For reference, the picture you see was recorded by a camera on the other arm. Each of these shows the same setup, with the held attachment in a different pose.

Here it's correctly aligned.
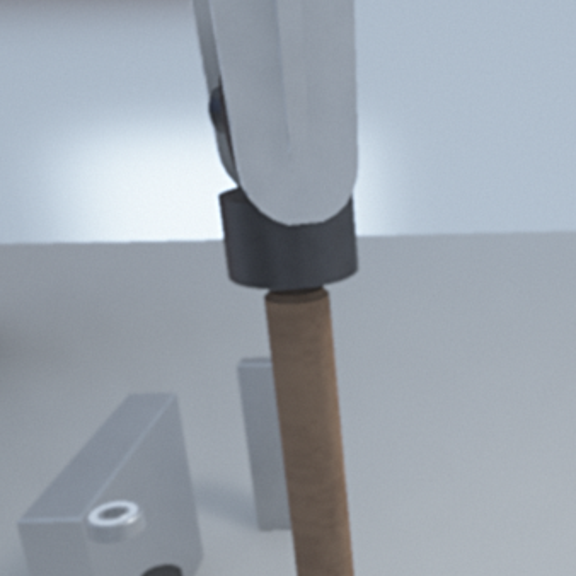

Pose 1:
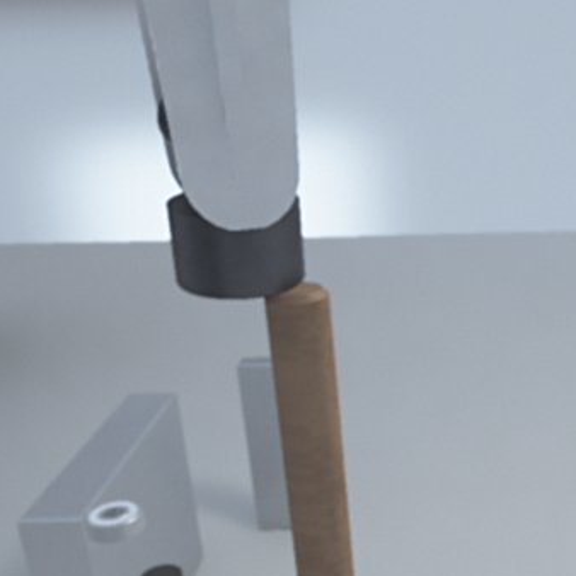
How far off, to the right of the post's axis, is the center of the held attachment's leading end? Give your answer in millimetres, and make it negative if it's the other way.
-9.1
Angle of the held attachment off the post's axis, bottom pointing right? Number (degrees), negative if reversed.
-1
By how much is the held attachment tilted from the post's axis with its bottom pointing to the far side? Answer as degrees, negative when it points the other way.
5

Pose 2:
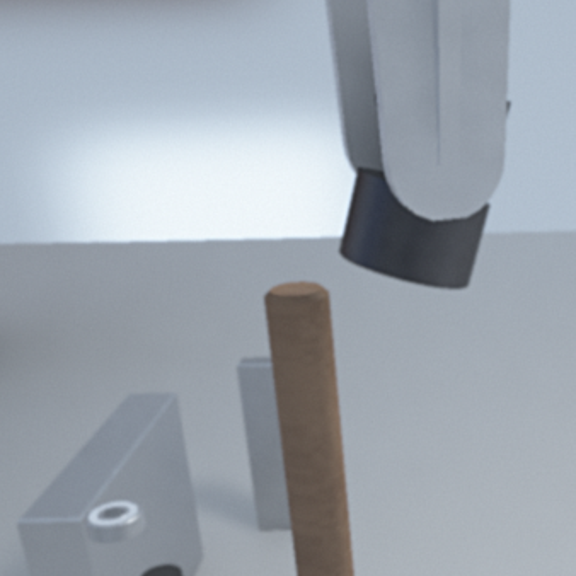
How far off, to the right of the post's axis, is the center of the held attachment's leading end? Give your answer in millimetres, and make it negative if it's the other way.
18.5
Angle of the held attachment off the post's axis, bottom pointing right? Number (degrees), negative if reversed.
-17
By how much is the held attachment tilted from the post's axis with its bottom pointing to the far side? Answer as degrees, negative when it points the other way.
-3

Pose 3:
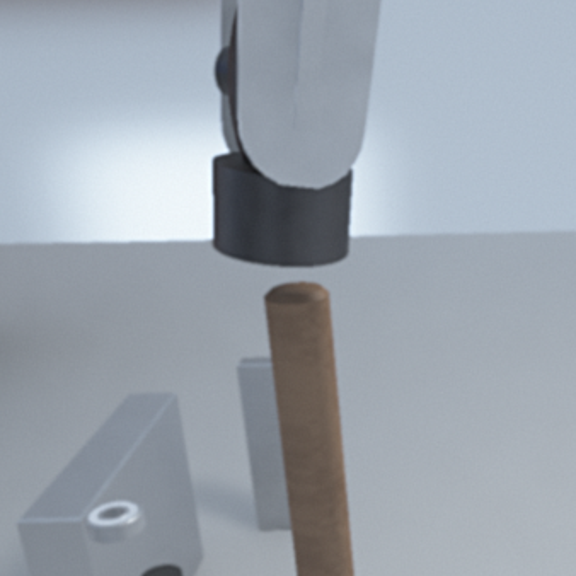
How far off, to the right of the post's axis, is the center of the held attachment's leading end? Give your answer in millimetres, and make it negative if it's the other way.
-1.7
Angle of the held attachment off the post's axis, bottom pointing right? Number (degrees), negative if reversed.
-8
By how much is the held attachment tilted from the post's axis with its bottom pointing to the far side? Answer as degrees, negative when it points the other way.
2

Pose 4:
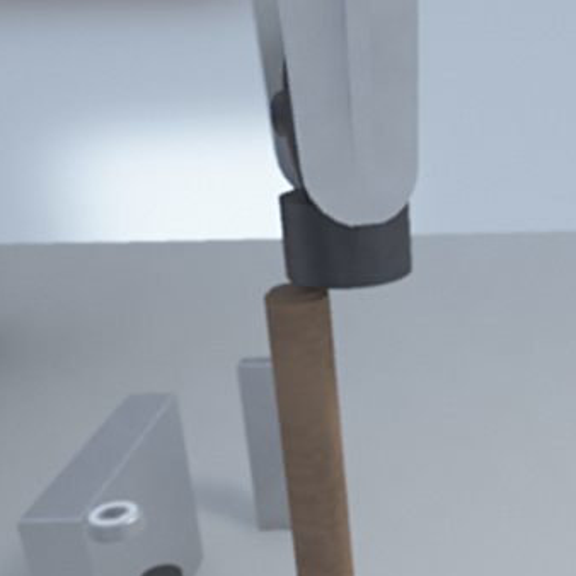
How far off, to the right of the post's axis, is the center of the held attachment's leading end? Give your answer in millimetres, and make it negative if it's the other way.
9.6
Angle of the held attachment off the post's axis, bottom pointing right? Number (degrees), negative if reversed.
0
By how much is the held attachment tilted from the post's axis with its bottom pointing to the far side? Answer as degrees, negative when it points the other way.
0
